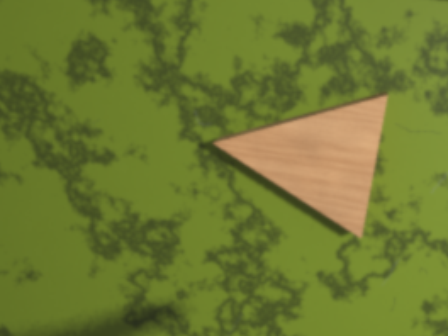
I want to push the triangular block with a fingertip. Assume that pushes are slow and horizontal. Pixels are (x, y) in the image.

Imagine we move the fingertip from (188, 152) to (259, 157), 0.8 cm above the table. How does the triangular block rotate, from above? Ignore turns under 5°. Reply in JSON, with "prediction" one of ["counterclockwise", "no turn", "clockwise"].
{"prediction": "clockwise"}
